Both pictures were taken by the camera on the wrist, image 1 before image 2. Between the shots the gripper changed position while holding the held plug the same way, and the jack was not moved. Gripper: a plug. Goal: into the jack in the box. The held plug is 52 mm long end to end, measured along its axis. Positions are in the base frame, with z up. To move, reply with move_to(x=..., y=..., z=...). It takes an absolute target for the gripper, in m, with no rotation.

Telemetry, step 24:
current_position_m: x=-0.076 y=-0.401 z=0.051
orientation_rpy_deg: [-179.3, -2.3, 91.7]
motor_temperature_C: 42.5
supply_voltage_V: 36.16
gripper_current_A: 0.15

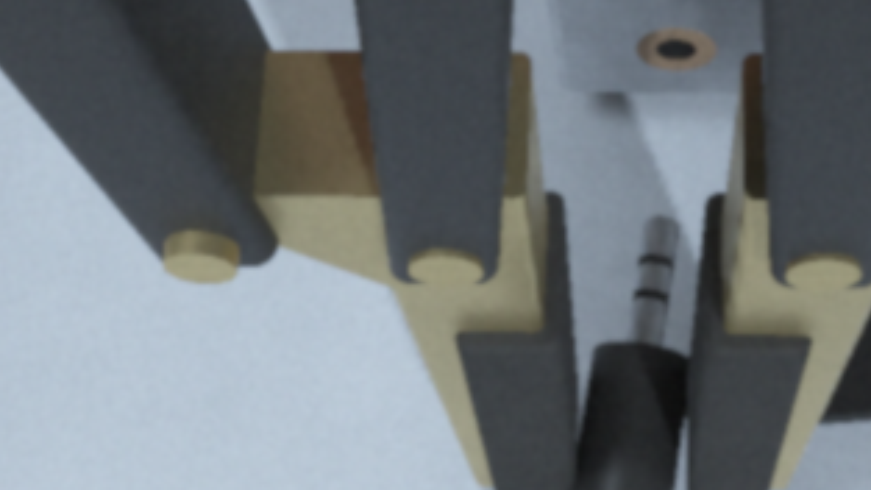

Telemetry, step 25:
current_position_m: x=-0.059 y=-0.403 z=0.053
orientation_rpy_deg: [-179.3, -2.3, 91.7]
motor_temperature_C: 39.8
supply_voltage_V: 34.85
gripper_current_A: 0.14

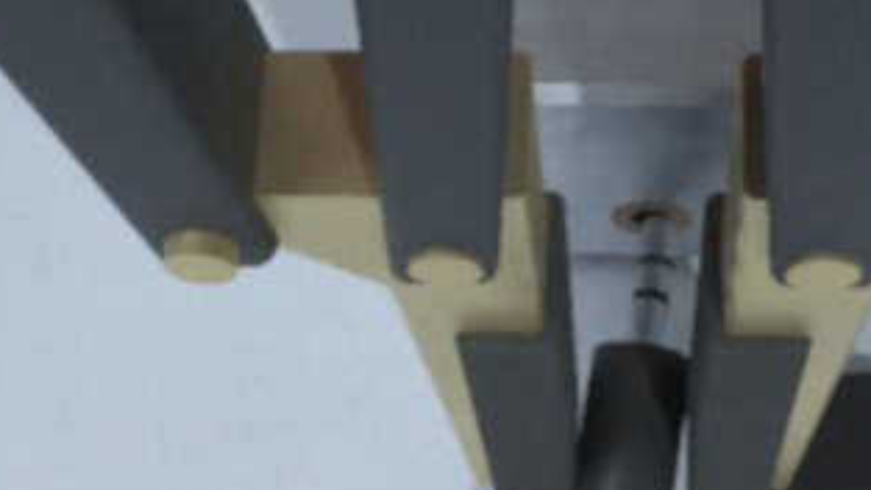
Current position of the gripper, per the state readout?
x=-0.059 y=-0.403 z=0.053

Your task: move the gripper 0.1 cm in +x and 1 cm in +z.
move_to(x=-0.058, y=-0.403, z=0.063)
